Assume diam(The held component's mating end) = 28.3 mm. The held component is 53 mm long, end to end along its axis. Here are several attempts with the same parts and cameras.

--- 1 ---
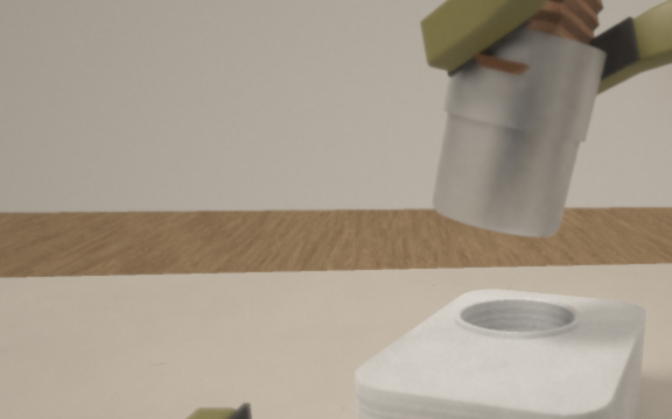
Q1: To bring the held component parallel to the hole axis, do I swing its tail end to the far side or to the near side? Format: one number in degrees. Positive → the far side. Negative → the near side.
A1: 0
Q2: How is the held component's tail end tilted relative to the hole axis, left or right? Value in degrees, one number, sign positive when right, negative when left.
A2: 11
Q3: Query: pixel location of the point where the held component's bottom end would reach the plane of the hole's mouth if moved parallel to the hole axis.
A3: (494, 337)

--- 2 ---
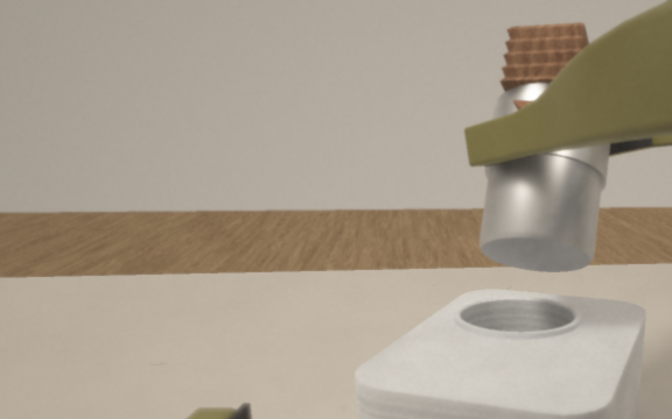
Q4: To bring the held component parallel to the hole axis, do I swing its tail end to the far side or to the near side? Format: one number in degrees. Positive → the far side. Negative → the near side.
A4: -29
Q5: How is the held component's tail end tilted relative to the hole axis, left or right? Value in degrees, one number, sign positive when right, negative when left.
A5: 5
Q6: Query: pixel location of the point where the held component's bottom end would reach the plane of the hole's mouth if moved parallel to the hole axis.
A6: (534, 318)

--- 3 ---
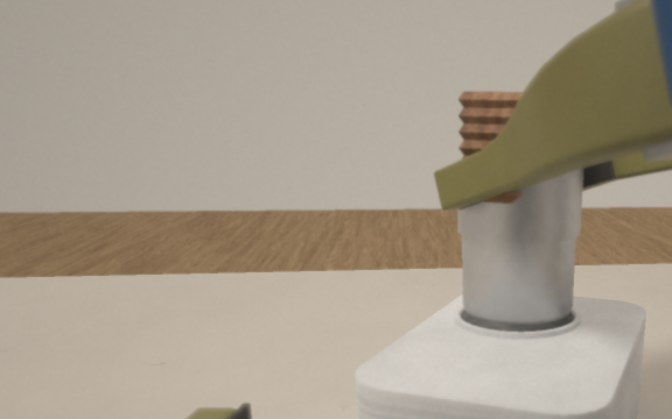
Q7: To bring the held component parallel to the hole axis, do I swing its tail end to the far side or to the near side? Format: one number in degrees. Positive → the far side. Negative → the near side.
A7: 0
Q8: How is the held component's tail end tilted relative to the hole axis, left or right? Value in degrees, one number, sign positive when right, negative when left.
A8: 0
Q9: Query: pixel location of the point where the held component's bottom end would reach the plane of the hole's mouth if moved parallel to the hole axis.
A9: (517, 313)

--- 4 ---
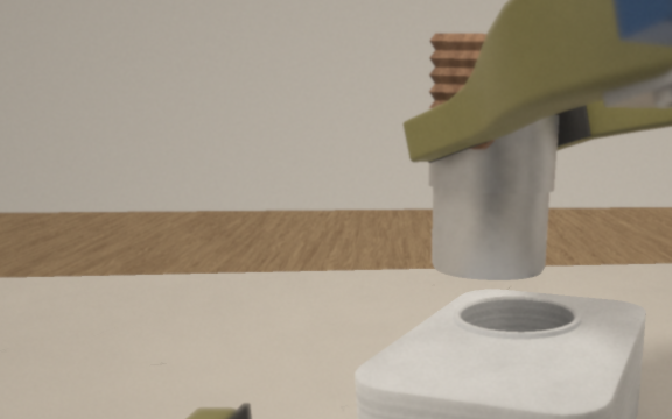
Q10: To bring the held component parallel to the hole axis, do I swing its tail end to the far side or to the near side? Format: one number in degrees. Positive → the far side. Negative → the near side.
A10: -2
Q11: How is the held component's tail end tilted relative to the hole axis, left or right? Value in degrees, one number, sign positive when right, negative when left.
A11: 2
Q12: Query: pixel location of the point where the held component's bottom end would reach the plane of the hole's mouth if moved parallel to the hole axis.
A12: (488, 314)
